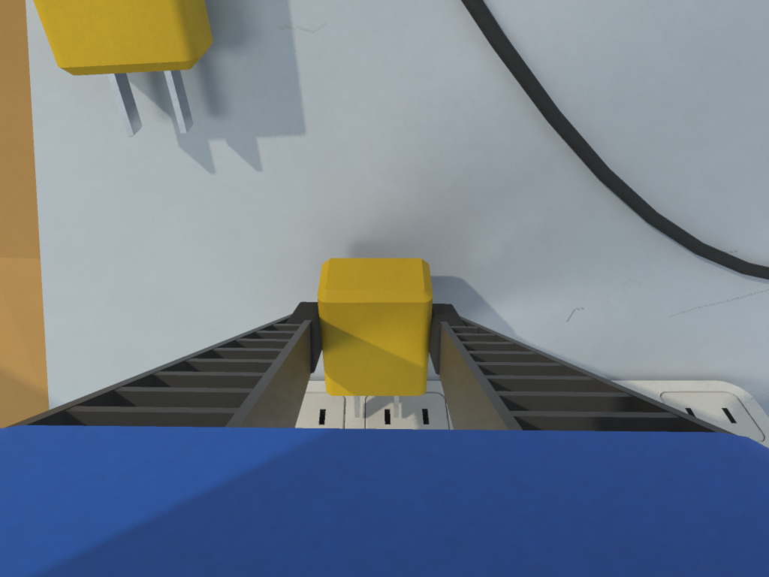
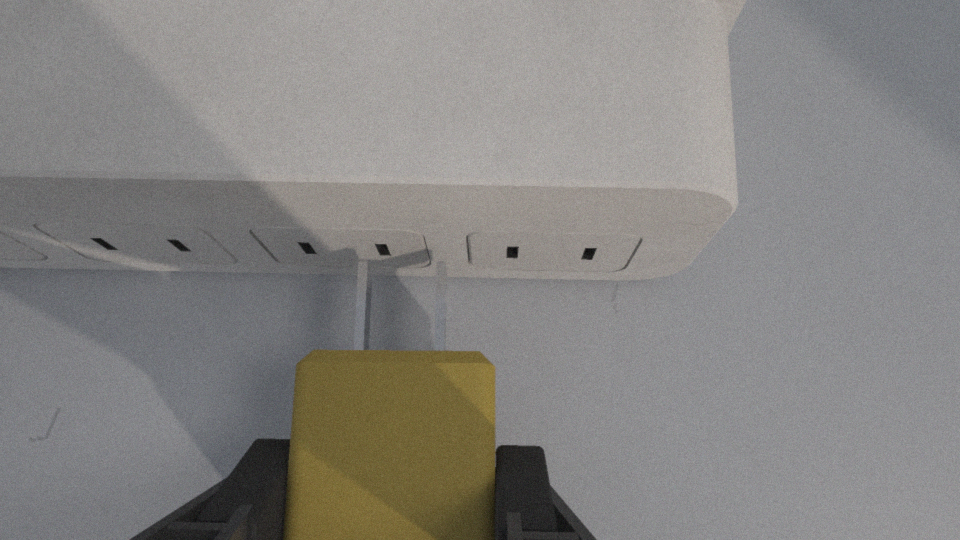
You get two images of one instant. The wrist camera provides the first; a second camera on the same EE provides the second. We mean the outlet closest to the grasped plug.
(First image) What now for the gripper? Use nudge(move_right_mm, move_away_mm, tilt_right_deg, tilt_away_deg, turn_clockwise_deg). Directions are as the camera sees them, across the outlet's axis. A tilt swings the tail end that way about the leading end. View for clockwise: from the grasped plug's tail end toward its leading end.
nudge(9.9, 0.4, 1, 2, -1)
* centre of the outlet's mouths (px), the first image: [406, 416]
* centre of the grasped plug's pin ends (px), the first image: [376, 410]
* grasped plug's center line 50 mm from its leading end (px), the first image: [375, 291]
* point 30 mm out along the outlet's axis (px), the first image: [410, 349]
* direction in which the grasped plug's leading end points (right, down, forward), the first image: [0.00, 0.79, 0.61]
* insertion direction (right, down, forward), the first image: [-0.02, 0.81, 0.59]
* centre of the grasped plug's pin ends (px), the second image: [403, 265]
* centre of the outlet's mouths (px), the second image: [345, 249]
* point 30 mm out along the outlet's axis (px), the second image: [331, 431]
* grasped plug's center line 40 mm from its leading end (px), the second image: [394, 516]
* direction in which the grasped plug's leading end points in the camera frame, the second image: [0.01, -0.96, 0.29]
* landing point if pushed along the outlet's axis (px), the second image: [404, 250]
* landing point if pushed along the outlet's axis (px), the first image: [376, 416]

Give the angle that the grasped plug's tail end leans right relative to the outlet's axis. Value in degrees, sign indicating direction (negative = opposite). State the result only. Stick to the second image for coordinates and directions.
1

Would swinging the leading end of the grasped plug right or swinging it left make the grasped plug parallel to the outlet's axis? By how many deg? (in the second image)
right, 1 degree
